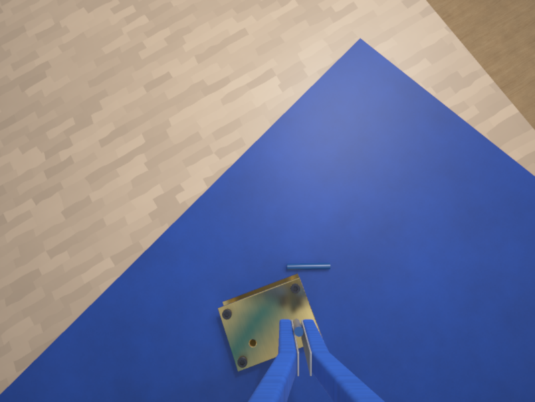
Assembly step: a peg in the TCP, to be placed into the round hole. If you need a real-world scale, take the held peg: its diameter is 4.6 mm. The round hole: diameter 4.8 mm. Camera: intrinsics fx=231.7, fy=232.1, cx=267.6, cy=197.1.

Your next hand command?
Tilt the peg's back end 2.7° to the right and 13.1° further from the camera, pivoting on its tip. Move the peg 28.5 mm to the left and 19.2 mm further from the camera. Then guide it straight in.

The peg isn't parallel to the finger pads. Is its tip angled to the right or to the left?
right
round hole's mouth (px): x=252, y=343
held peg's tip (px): x=296, y=322
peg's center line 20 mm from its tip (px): x=297, y=327
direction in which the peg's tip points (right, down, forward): [0.08, 0.36, 0.93]
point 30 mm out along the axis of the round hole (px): x=247, y=369
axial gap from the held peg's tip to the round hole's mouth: 11.3 mm
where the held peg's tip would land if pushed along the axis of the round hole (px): x=295, y=316
